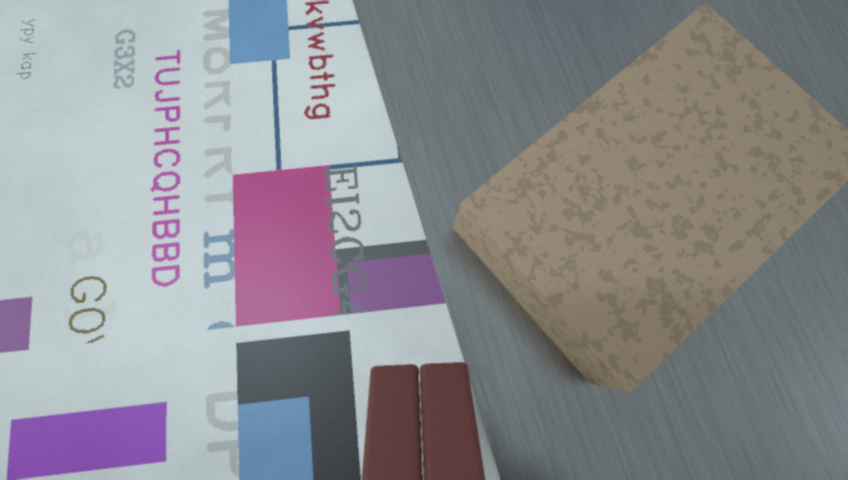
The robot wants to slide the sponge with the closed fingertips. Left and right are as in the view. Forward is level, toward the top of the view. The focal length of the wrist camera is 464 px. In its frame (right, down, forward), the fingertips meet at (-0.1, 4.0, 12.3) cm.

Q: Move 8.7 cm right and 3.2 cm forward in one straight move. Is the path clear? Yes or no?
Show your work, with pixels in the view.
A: Path of the gripper's tip: (420, 392) to (728, 272)
Height above the table: 1.3 cm to 1.3 cm
After 2.7 cm, a finger hits the sponge at (563, 326).
Answer: No

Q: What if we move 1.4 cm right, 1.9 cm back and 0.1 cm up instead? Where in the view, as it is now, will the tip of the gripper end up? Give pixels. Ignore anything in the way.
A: (474, 469)

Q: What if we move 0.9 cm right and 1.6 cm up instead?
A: (458, 399)
